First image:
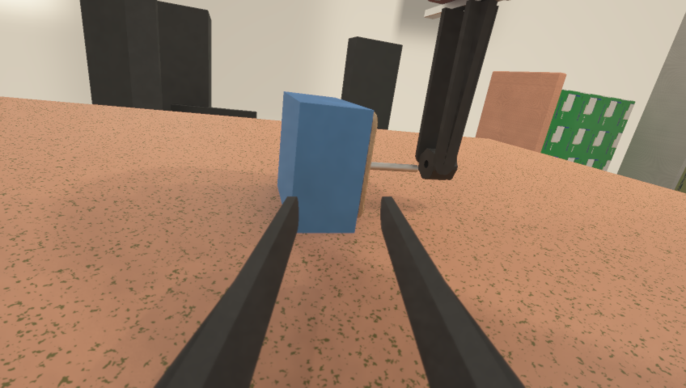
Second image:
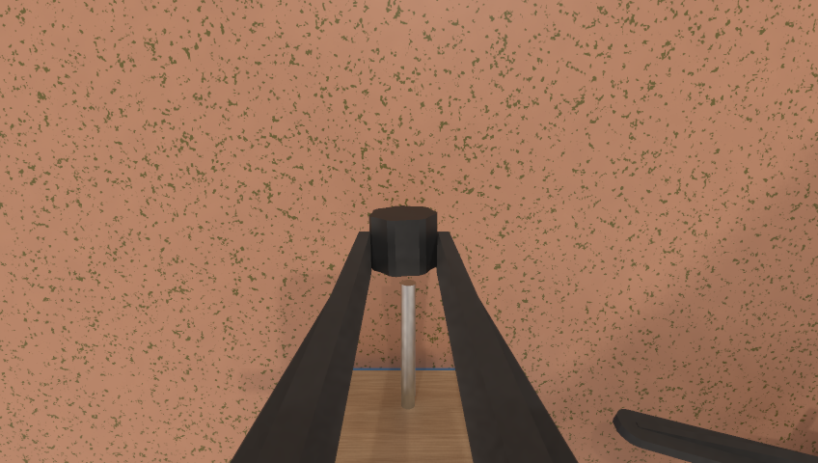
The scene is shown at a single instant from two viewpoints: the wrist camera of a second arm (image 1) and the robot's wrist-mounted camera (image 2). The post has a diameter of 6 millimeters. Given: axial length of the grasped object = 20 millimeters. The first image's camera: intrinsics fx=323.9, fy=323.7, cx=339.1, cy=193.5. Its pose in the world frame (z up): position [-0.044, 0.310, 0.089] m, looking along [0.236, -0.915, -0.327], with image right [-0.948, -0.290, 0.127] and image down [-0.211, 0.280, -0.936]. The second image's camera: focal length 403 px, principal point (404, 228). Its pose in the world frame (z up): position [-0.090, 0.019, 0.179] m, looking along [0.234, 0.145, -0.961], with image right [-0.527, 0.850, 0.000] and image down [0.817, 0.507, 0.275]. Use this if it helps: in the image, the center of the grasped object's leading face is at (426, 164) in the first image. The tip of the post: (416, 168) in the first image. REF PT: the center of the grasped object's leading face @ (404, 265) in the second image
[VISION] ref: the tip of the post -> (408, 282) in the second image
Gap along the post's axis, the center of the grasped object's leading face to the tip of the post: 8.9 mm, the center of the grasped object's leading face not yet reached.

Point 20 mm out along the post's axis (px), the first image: (438, 169)
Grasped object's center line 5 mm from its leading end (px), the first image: (431, 164)
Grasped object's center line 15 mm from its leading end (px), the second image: (403, 226)
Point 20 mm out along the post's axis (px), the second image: (408, 234)
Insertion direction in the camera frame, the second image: [0.00, 0.96, 0.28]
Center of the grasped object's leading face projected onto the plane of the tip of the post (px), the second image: (404, 286)
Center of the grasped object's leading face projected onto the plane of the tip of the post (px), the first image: (416, 163)
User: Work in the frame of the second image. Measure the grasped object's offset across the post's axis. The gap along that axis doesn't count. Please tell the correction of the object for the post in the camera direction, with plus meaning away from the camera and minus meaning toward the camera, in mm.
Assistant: +3.7 mm
